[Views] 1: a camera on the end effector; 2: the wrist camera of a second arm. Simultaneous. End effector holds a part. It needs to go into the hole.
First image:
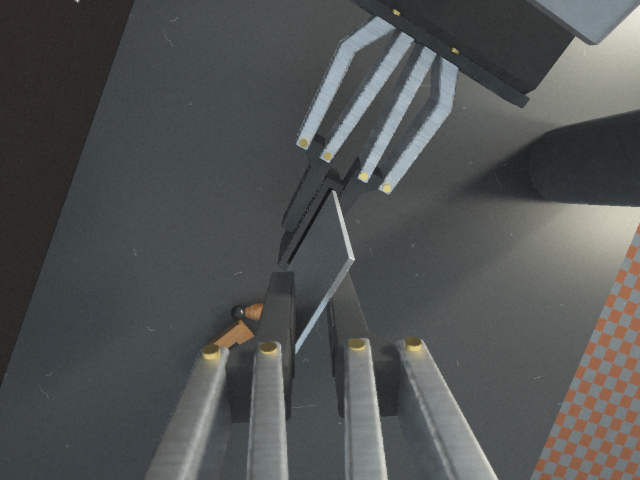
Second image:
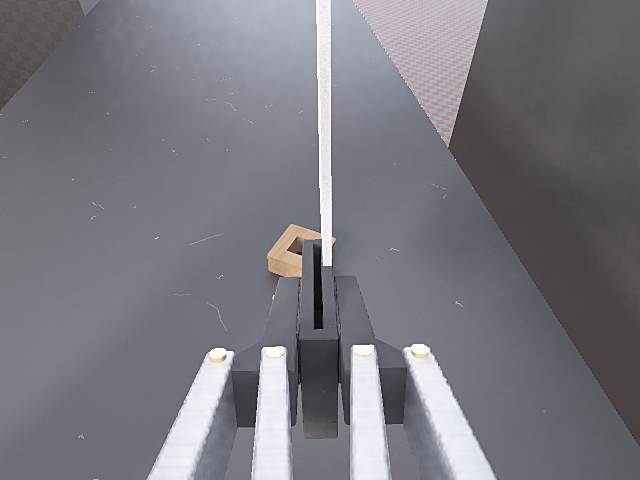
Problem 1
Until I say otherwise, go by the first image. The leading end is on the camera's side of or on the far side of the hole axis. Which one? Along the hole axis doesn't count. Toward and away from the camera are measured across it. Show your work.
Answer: The first image: leading end at (309, 233), hole at (309, 227)
The second image: leading end at (324, 222), hole at (317, 279)
Let g be the gap along the axis, d the offset away from the first image's camera, and s the offset to the right in the first image
s ≈ 0.0 mm
In the first image it looks 3.2 mm out along the axis: 0.33 g + 0.94 d = 3.2
In the second image it looks 18.1 mm out along the axis: 0.84 g + 0.48 d - 0.27 s = 18.1
Solving: g = 24.5 mm, d = -5.2 mm
Answer: camera's side
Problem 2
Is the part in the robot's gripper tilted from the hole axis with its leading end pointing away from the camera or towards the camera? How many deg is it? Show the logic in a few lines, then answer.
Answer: If it were straight, the part would be seen about 20° from end-on
It's seen about 20° from end-on
Its back end leans 20 - 20 = 0°
Answer: 0°
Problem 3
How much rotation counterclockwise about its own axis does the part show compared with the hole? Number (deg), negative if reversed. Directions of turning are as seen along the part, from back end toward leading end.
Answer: 0
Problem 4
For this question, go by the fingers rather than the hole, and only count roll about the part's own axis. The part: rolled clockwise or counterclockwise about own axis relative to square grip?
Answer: clockwise
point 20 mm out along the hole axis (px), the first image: (309, 239)
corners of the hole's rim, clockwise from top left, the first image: (329, 187), (334, 189), (290, 265), (286, 263)
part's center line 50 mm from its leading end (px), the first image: (311, 275)
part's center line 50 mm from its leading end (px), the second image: (322, 53)
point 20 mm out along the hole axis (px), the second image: (316, 229)
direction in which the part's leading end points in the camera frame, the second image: [0.02, 0.88, 0.47]
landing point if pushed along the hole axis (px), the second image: (325, 286)
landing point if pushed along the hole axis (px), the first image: (309, 219)
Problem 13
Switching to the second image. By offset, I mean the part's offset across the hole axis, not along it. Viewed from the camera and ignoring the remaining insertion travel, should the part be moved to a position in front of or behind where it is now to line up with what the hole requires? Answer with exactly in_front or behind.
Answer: behind
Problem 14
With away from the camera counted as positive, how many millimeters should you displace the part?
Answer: 4.5 mm
